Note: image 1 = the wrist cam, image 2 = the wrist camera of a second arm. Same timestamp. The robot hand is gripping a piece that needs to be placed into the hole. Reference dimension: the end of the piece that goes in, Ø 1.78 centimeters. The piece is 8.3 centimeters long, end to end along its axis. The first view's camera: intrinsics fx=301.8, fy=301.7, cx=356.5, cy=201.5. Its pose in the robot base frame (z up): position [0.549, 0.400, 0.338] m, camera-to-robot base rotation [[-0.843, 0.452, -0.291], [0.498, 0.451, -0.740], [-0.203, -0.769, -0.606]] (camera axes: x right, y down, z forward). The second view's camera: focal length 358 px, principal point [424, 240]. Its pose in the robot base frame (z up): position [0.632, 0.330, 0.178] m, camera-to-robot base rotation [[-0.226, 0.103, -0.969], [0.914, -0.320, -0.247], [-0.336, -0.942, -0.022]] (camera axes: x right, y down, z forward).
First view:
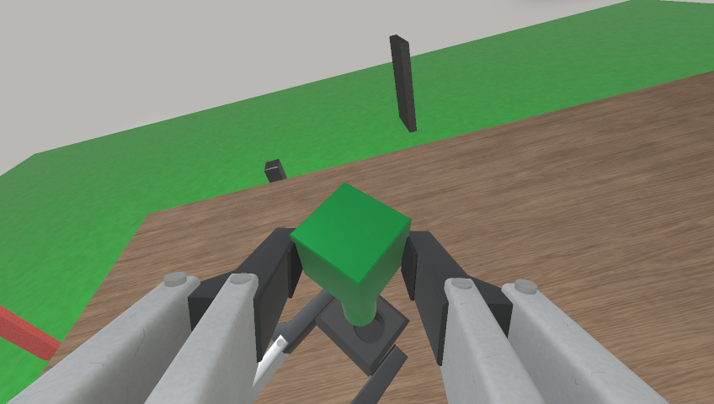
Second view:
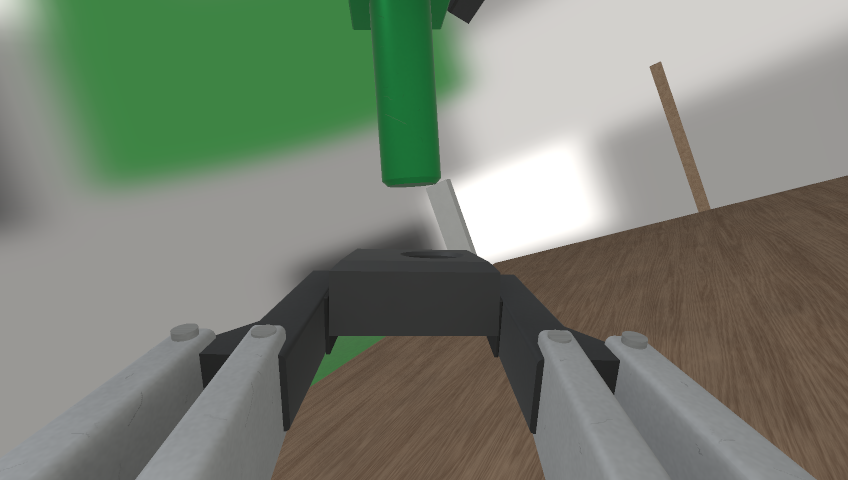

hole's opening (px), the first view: [370, 324]
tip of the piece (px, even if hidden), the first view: [360, 310]
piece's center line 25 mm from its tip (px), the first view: [358, 292]
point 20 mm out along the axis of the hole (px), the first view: [372, 315]
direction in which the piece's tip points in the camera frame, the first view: [0.04, 0.62, 0.78]
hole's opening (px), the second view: [432, 254]
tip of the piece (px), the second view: [412, 185]
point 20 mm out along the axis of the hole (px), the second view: [433, 190]
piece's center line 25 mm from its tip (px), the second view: [406, 100]
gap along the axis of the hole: 21.2 mm
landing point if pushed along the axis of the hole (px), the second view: [410, 255]
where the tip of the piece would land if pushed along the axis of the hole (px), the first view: [358, 320]

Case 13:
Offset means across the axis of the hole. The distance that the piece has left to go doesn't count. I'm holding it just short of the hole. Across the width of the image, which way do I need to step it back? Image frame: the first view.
To the right.

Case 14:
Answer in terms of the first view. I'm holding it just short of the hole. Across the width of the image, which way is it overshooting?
To the left.

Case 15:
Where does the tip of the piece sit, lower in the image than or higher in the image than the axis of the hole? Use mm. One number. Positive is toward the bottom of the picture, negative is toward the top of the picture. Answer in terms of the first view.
-2.5

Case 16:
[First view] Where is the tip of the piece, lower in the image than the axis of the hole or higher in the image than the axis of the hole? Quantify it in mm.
2.5 mm higher

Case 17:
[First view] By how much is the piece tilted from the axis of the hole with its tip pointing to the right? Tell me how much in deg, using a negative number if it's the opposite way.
4

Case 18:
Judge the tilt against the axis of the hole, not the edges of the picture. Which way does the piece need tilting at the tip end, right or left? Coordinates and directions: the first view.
Left

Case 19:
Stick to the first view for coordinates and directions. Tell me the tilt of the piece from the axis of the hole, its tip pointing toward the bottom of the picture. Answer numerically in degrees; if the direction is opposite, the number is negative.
3

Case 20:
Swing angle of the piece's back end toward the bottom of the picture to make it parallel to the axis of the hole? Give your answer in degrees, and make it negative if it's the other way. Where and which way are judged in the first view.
3

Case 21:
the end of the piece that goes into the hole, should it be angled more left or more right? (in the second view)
left

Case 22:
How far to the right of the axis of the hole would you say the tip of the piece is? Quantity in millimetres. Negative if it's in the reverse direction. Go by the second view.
-6.7
